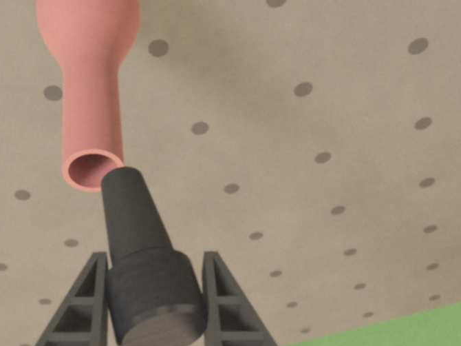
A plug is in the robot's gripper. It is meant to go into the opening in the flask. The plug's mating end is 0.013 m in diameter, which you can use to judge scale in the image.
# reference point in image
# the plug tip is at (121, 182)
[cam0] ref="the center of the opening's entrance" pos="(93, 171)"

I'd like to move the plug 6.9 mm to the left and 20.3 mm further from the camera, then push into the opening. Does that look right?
No. Swing the plug's rear end 9 degrees to the left, pivoting on its tip. Then make that move, and push it straight in.
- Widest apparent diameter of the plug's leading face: 43 px
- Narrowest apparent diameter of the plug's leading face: 29 px
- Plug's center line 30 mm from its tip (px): (152, 291)
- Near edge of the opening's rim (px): (92, 153)
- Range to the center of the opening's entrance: 16.2 cm
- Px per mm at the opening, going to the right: 3.6
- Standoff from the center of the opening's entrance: 22.3 mm
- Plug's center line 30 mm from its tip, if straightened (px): (129, 297)
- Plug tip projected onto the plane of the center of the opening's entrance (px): (117, 114)
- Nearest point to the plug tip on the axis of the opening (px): (95, 236)
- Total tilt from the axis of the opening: 9 degrees
